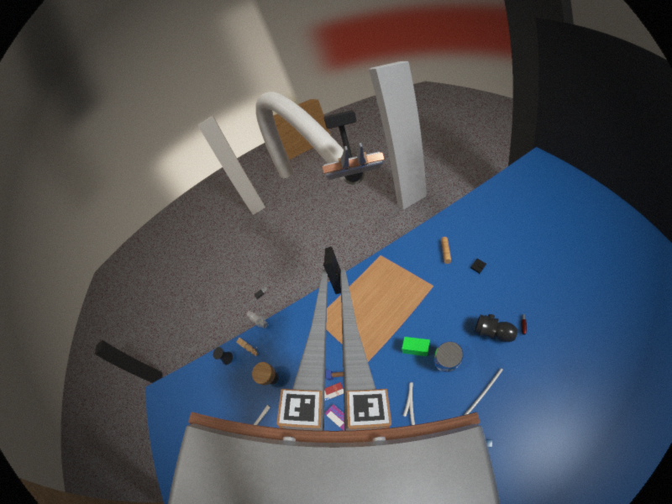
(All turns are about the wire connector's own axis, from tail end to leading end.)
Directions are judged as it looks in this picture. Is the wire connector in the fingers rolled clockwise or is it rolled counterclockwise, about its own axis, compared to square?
counterclockwise

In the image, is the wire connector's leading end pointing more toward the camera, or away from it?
away

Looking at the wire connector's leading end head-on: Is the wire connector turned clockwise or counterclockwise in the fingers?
clockwise
